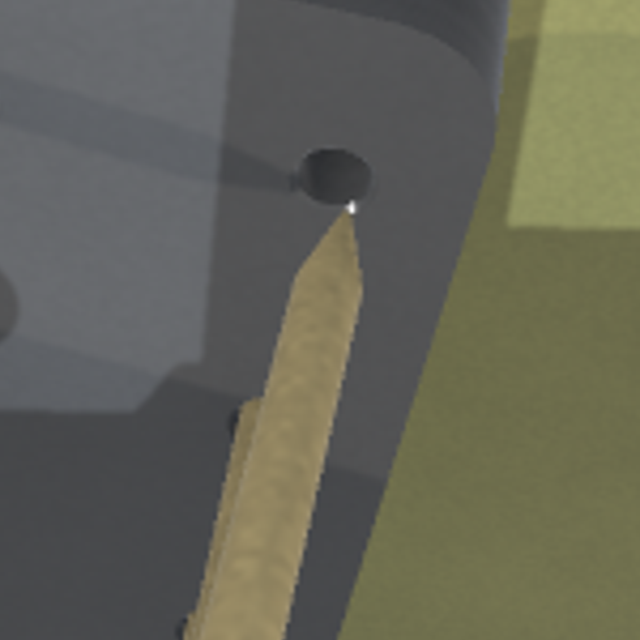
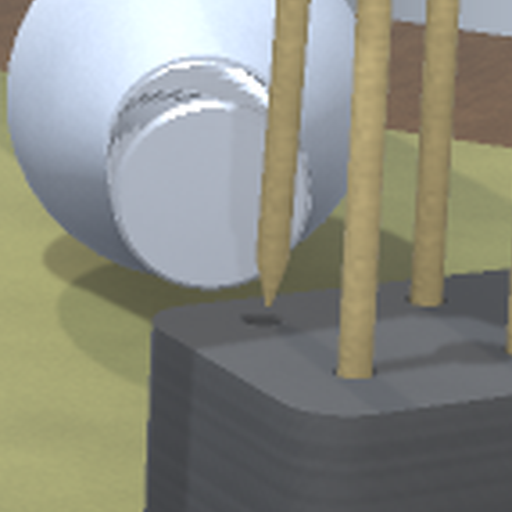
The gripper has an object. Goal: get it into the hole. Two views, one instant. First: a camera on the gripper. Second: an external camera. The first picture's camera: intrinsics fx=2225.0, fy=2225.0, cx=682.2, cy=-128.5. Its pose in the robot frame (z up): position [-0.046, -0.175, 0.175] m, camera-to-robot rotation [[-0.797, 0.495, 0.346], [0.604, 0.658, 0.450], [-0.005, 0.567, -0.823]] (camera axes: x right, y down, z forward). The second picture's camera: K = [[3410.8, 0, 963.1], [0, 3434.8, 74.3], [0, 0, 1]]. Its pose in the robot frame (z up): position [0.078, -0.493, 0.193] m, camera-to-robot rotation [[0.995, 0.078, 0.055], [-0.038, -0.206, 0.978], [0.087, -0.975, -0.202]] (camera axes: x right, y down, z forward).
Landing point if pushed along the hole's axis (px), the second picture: [267, 315]
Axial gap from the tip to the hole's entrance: 1 mm
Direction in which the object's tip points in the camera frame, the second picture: [-0.12, 0.97, 0.22]
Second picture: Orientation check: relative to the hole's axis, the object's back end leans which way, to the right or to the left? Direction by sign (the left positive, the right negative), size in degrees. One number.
-1.9
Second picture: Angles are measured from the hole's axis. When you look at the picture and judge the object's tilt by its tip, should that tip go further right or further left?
The tip should go further right.
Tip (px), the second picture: [268, 306]
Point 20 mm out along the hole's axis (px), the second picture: [270, 146]
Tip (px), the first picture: [346, 214]
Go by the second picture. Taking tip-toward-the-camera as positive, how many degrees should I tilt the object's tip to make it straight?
1.6 degrees
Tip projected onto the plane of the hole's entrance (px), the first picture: [348, 202]
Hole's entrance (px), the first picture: [333, 181]
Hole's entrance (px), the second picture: [262, 319]
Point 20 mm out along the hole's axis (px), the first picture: [279, 456]
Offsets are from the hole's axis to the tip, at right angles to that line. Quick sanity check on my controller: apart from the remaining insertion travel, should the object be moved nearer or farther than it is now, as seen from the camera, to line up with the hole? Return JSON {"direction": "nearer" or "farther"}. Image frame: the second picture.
{"direction": "nearer"}
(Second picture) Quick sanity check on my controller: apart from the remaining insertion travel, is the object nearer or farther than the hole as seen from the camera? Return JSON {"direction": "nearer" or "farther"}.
{"direction": "farther"}
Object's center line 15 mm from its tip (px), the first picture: [295, 417]
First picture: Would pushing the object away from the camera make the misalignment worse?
Yes
